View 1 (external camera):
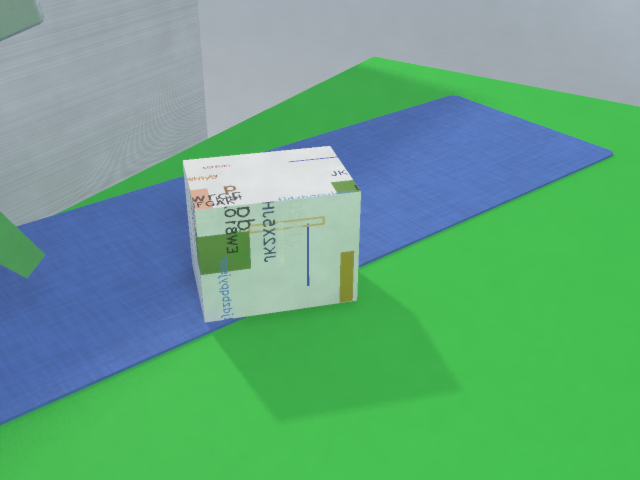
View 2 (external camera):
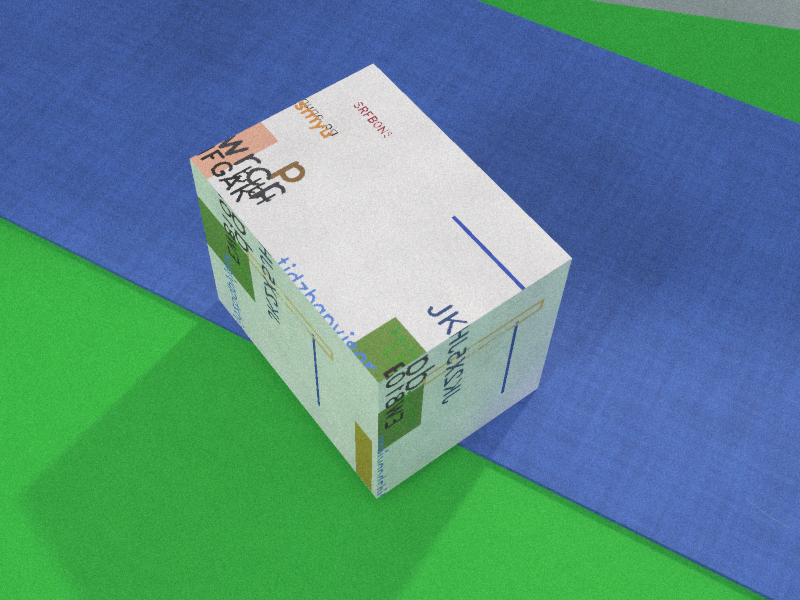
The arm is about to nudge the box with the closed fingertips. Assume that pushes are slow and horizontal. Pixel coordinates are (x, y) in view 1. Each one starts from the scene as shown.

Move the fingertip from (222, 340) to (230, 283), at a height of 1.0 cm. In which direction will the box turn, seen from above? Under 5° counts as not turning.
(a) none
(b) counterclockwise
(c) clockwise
c

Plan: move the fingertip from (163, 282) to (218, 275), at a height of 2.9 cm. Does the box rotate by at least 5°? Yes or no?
Yes

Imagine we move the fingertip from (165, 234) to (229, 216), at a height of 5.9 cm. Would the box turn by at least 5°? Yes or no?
No

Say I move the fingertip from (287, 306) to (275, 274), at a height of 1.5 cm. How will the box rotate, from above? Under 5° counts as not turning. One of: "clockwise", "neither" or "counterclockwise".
neither

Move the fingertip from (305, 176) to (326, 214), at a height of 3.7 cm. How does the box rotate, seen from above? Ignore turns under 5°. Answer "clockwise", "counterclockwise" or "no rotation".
clockwise

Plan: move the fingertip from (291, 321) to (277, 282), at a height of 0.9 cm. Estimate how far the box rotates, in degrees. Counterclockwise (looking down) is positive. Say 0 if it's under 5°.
0
